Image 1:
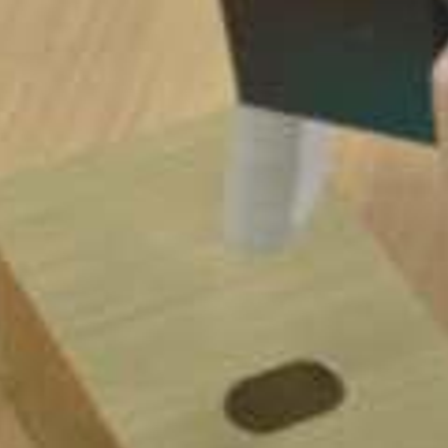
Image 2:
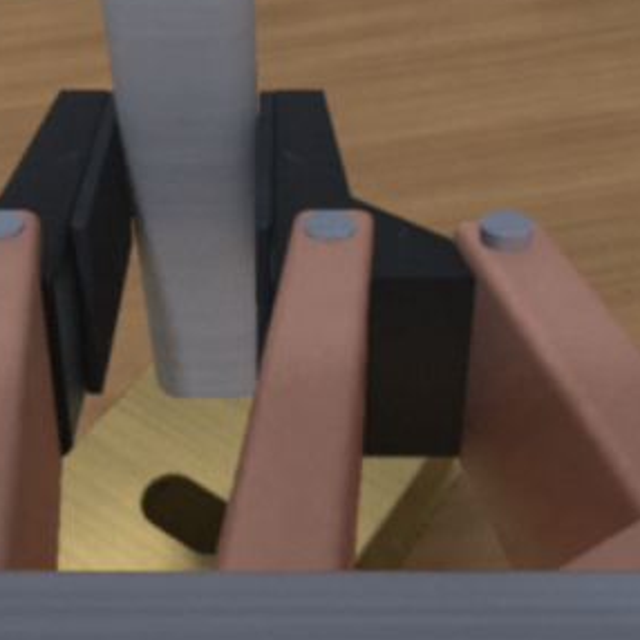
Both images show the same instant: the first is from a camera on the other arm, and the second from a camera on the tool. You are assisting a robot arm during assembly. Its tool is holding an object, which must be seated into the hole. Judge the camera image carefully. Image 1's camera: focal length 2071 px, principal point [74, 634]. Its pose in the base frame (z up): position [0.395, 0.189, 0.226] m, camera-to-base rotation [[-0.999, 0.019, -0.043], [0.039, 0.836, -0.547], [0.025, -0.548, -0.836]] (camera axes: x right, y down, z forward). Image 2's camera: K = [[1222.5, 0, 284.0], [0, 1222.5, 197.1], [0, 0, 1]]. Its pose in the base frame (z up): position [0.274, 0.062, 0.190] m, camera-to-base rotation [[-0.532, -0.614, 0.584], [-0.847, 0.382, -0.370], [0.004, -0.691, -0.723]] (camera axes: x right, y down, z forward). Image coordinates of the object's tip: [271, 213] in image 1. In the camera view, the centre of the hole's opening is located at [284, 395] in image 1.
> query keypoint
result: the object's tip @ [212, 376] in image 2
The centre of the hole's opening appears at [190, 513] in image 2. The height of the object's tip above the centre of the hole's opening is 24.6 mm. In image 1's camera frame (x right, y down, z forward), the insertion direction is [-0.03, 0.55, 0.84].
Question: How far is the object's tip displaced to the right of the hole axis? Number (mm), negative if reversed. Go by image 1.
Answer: -5.0

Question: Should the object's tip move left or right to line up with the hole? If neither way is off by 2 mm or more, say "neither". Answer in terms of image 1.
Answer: right

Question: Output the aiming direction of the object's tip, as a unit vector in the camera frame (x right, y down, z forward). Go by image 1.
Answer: [-0.01, 0.54, 0.84]

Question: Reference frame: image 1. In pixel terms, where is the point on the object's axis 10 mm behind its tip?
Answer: [279, 149]

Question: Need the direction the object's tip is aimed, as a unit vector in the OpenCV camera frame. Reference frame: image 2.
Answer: [0.01, 0.70, 0.72]

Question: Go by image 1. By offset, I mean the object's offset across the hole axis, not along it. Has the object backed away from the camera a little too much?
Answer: Yes

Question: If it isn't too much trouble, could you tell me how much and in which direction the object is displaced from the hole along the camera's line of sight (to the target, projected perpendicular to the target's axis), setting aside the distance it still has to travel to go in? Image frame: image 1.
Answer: 6.0 mm away from the camera

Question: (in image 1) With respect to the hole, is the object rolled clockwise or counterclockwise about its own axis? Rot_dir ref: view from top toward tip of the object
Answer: counterclockwise

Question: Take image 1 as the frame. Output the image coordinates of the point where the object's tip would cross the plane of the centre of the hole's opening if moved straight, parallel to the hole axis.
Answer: [250, 353]

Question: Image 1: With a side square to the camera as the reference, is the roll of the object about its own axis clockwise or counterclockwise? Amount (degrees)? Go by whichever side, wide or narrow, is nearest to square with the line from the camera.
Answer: 22° clockwise

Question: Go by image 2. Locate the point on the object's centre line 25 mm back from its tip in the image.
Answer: [200, 254]

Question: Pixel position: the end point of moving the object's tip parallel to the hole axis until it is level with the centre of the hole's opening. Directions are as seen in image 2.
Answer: [218, 472]

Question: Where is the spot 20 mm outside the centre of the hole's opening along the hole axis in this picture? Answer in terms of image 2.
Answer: [182, 438]

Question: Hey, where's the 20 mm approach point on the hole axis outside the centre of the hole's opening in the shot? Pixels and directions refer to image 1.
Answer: [303, 284]
